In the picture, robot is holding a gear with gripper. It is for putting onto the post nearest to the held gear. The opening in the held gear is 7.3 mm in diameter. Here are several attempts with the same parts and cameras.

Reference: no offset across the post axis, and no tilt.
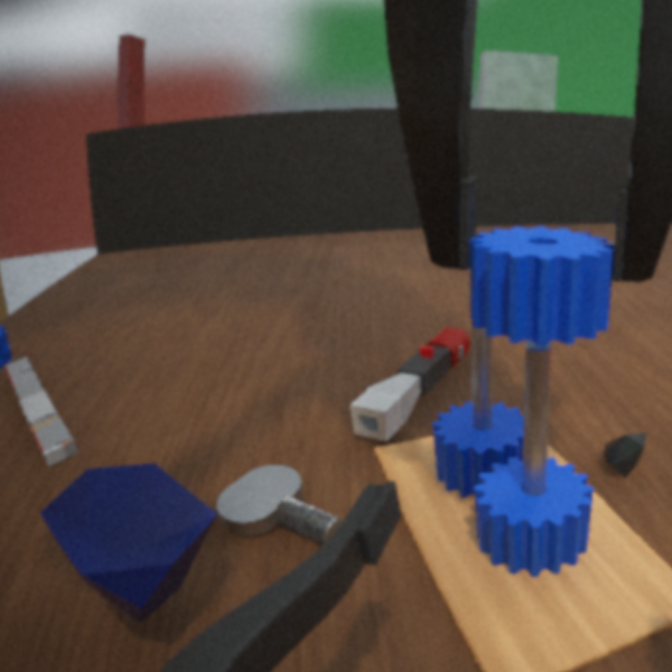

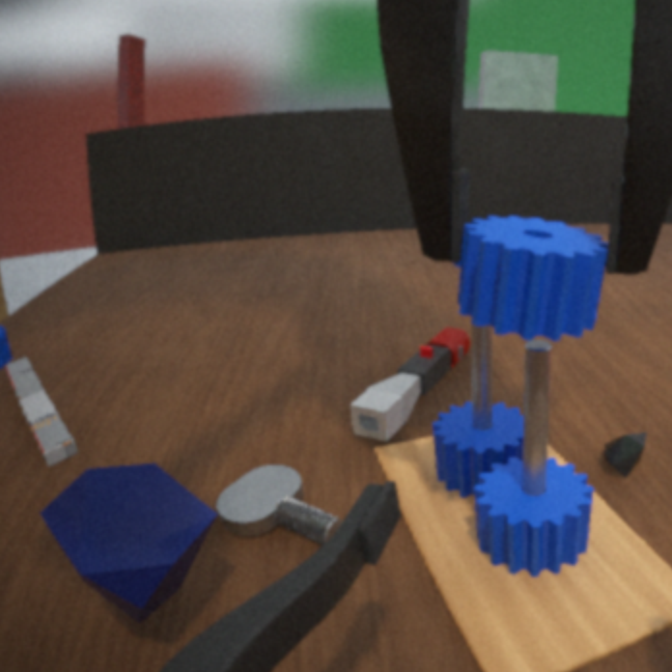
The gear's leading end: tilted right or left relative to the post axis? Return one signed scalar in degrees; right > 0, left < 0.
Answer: -6

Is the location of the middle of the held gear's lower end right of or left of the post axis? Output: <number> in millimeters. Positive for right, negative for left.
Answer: -3.2

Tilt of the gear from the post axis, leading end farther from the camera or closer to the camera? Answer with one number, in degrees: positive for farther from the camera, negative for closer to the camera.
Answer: 2

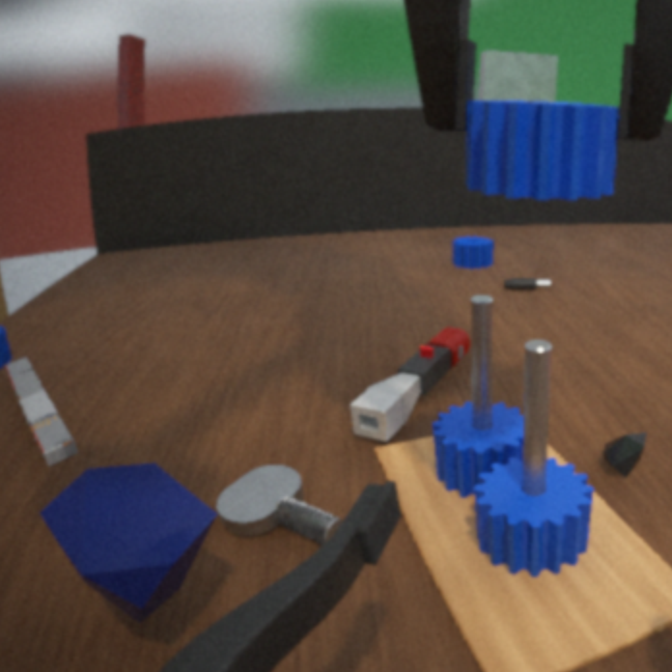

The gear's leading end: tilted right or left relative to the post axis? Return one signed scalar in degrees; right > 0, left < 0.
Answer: 0

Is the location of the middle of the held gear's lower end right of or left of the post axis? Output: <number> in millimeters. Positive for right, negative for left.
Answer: -1.3

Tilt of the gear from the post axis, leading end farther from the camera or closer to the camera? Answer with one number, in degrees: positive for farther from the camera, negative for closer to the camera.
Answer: 2

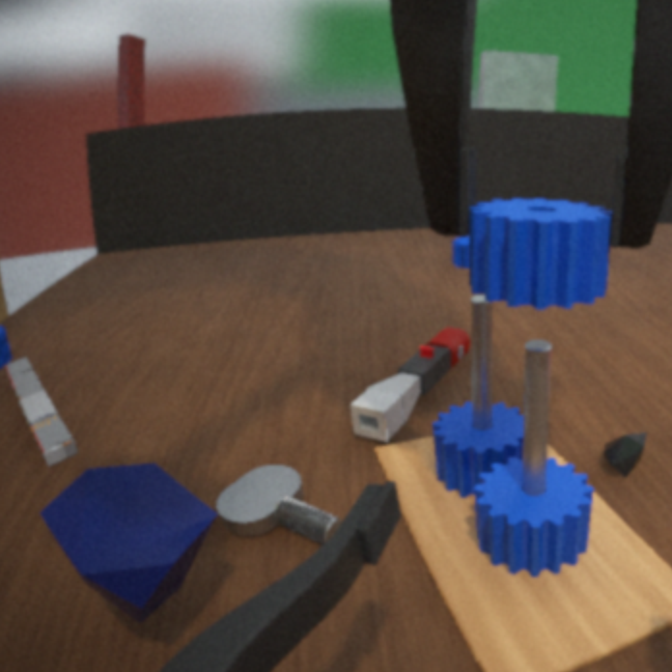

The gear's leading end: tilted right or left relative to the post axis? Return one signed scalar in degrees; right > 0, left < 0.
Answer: 0

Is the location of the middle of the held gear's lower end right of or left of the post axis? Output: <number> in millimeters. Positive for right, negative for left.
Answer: -0.7

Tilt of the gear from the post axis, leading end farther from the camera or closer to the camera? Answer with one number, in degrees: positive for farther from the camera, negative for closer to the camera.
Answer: 0

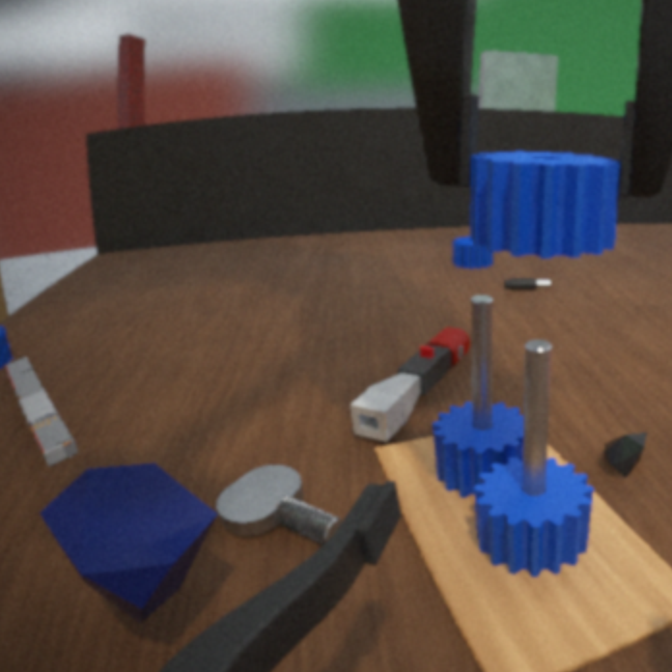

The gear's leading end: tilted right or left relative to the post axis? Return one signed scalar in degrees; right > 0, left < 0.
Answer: 0

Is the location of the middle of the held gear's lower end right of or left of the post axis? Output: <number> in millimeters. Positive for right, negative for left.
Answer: 0.0

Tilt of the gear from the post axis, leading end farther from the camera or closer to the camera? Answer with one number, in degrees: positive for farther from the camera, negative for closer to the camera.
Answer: 1

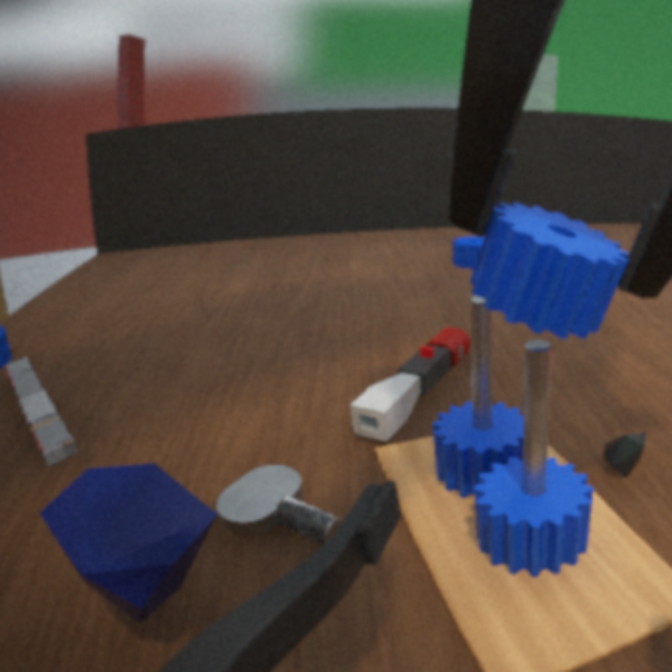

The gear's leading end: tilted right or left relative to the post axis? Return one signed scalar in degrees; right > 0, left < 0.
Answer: -17

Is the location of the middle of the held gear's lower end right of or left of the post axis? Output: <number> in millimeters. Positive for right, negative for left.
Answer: -1.2

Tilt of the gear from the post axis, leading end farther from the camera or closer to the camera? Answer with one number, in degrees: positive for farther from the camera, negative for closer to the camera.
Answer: 4
